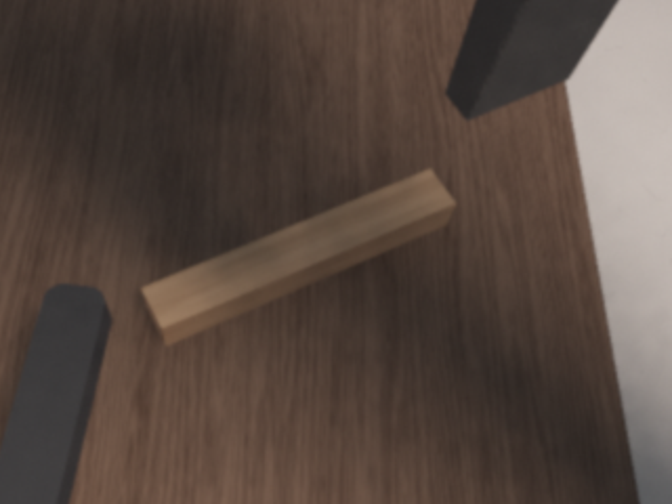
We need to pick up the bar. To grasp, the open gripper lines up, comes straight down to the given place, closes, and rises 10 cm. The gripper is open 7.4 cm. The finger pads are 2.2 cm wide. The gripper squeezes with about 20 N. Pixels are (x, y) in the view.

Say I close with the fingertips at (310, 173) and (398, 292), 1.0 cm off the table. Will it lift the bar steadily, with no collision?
Yes
